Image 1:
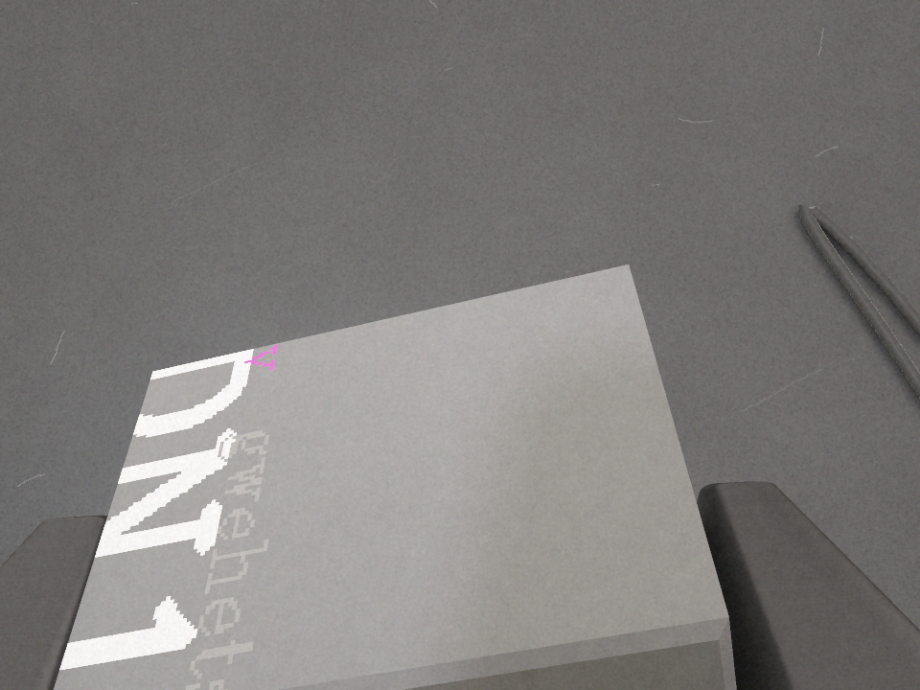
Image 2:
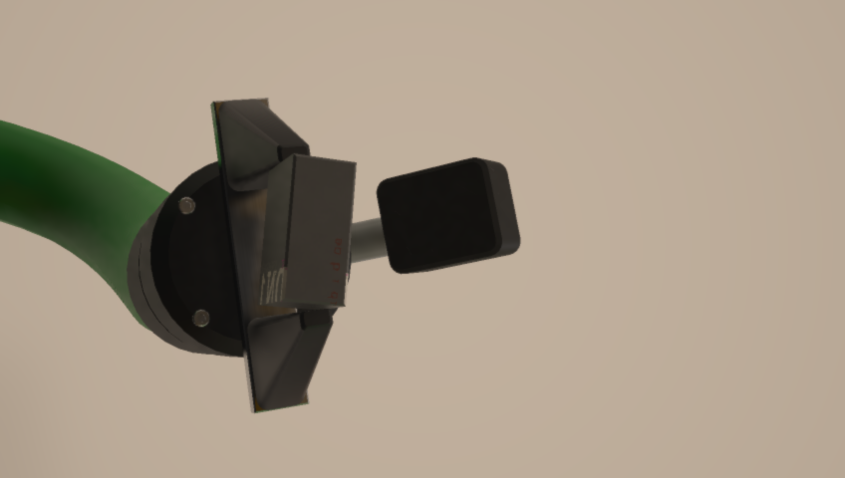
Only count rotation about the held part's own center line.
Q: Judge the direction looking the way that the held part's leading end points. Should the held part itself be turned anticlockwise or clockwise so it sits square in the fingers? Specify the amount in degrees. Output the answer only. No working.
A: 12.6 degrees clockwise

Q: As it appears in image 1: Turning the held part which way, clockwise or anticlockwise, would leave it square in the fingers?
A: clockwise

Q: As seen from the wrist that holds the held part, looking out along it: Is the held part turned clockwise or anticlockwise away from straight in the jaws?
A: anticlockwise

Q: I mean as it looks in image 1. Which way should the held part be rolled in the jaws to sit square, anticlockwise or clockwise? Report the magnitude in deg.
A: 12.6 degrees clockwise
